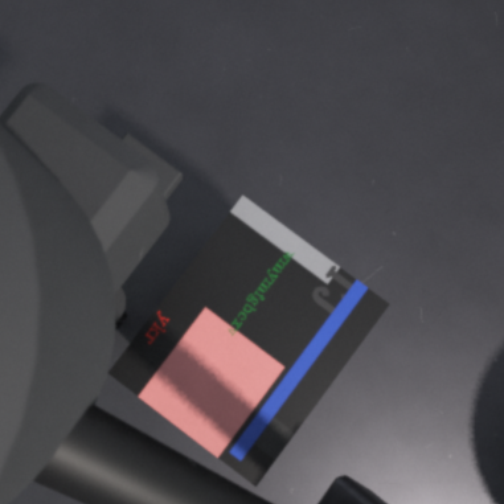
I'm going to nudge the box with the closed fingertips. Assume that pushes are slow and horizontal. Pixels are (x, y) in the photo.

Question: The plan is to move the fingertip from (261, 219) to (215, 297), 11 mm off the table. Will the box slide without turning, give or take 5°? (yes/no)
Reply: no
